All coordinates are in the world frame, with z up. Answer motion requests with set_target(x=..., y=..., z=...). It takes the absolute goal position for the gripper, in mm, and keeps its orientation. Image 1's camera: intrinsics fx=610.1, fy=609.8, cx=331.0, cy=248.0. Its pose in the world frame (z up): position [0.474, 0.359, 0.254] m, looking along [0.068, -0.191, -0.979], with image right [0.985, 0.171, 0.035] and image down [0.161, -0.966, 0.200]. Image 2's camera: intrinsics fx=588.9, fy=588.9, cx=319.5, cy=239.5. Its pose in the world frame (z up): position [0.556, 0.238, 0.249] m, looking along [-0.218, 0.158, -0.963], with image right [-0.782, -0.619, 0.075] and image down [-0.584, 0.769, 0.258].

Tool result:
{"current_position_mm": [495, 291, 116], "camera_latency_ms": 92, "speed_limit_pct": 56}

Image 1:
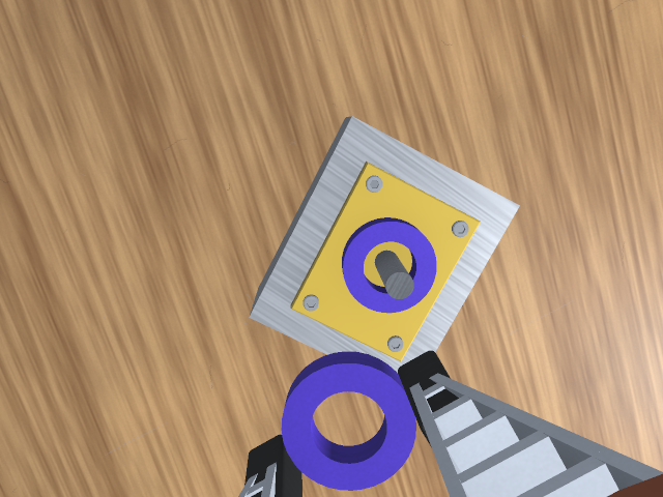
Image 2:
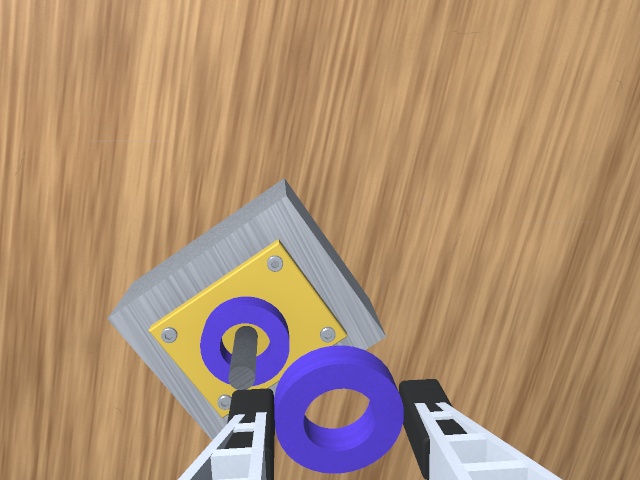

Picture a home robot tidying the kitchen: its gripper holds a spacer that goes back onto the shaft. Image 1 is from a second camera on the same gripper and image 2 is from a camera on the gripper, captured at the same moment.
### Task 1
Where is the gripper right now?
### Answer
[495, 291, 116]
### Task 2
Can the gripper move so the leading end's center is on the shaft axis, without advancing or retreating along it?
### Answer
set_target(x=508, y=317, z=116)
